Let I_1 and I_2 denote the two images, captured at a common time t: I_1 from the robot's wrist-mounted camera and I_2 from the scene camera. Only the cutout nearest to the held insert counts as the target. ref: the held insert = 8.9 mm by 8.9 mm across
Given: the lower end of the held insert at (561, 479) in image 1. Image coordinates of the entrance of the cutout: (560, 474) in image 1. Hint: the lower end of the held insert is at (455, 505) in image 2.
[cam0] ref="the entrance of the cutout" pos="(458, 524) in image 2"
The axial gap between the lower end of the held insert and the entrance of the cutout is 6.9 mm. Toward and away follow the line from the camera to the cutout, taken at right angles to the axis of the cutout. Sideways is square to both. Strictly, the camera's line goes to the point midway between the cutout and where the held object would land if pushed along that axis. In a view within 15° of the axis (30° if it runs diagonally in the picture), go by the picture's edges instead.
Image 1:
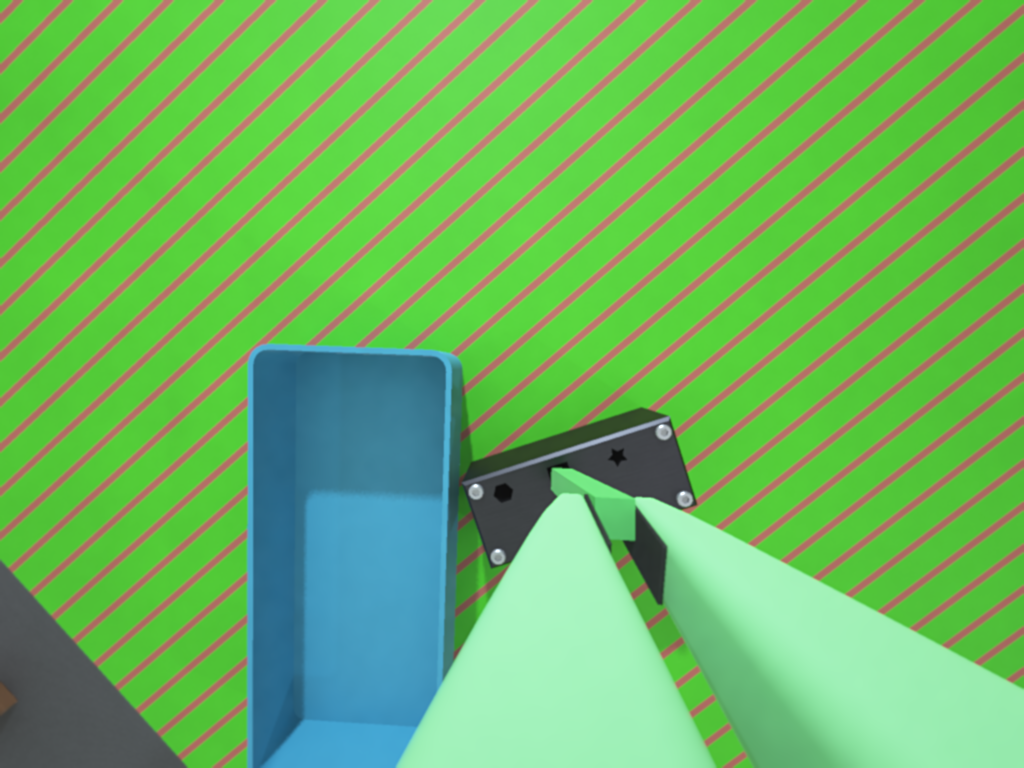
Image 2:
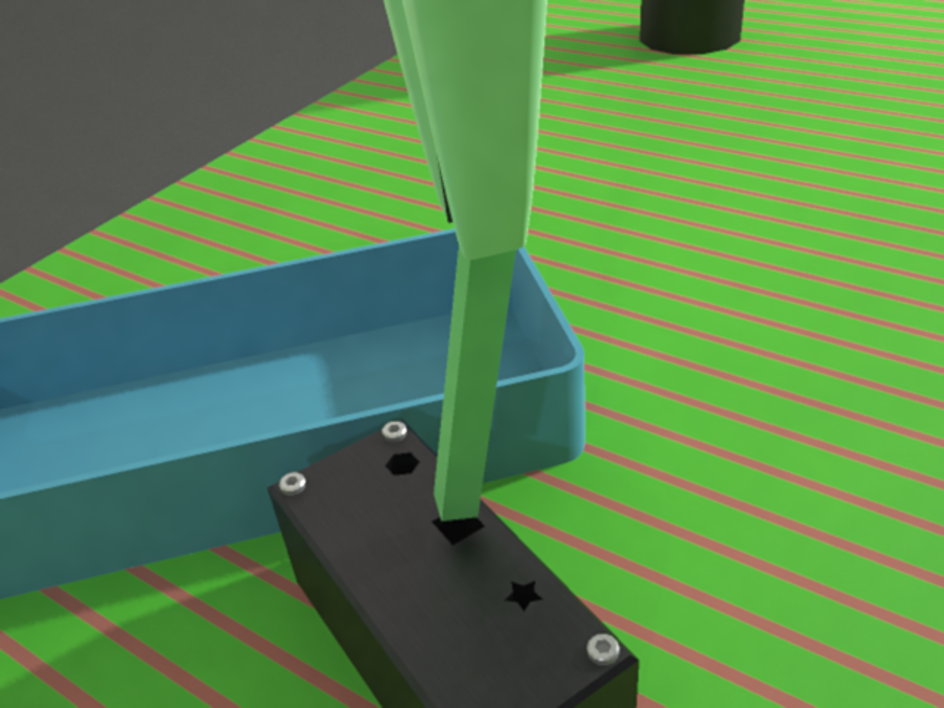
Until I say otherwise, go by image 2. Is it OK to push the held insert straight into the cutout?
Not yet. Tilt the held insert's tail end 10° to the left, pivoting on its tip. Turn it 21° anticlockwise, as seen from its tail end. Then guide it straight in.
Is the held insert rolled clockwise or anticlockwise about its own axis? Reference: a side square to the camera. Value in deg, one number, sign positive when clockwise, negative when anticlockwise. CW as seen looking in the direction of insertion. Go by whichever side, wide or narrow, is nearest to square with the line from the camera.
-18
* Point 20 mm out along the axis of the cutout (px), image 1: (565, 488)
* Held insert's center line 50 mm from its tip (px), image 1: (583, 495)
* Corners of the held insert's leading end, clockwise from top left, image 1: (551, 468), (572, 469), (571, 490), (551, 489)
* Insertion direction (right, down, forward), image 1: [0.03, -0.06, 1.00]
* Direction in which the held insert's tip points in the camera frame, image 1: [0.01, 0.12, 0.99]
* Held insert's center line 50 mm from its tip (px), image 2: (475, 339)
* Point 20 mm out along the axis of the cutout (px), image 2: (450, 467)
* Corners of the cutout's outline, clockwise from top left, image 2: (430, 521), (463, 503), (485, 526), (452, 545)
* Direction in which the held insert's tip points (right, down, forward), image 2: [-0.10, 0.80, 0.59]
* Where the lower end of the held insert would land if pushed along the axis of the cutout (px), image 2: (458, 524)
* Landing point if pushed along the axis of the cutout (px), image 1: (560, 474)
